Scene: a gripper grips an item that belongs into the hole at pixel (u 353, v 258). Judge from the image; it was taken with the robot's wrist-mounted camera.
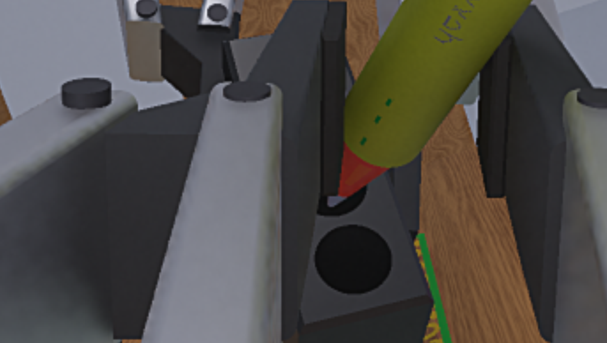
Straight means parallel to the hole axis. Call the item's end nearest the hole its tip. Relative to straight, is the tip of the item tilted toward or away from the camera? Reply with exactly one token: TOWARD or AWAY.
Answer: AWAY
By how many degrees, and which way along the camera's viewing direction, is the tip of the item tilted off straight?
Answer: 4° away from the camera
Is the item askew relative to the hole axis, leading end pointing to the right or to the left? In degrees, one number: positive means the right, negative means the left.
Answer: -14
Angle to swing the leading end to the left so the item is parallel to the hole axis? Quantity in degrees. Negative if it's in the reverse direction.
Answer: -14
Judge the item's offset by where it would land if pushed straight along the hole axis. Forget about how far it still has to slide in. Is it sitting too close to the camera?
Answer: Yes
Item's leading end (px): (331,203)
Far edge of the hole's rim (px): (358,225)
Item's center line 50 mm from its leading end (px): (449,25)
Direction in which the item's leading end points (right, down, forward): [-0.37, 0.60, 0.71]
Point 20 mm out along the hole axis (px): (364,194)
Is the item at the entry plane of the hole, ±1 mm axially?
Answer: No
